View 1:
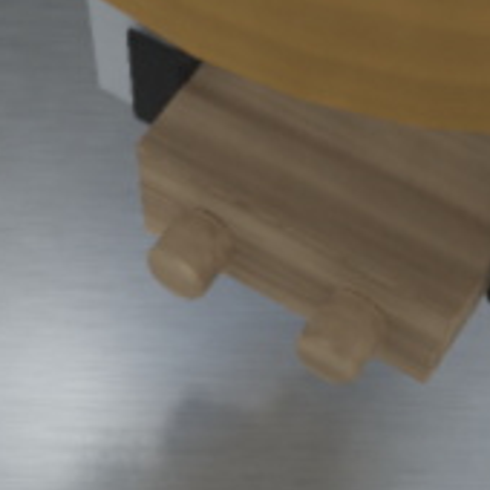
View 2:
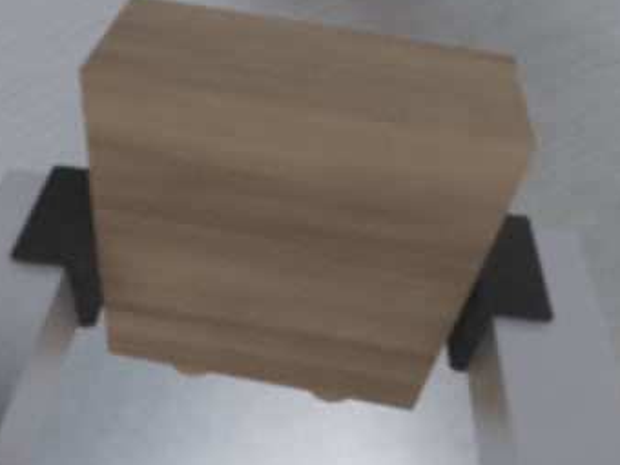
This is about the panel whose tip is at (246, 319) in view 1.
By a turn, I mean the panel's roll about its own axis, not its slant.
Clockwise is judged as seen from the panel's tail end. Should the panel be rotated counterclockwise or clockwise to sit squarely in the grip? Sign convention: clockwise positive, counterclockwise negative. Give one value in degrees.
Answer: -3
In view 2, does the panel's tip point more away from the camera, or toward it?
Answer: Away
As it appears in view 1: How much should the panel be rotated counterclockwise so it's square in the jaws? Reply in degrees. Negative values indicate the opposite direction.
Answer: -3
